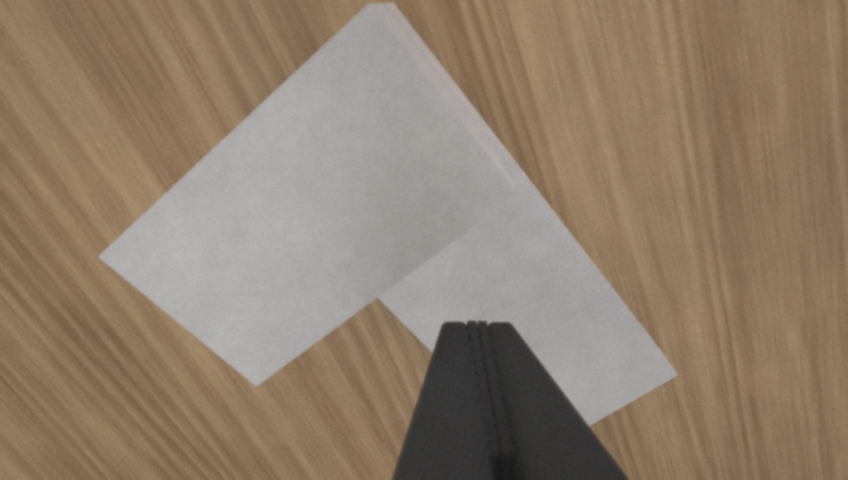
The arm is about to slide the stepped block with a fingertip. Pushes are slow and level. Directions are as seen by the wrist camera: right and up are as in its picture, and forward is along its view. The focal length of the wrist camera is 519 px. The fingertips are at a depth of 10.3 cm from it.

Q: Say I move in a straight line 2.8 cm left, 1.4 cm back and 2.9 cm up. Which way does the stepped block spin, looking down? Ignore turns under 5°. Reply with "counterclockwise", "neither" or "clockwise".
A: neither

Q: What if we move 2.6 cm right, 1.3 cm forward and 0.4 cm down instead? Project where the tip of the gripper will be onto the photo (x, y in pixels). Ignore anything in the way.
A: [585, 360]

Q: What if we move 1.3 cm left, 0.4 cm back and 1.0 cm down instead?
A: [407, 413]

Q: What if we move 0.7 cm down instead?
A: [474, 392]
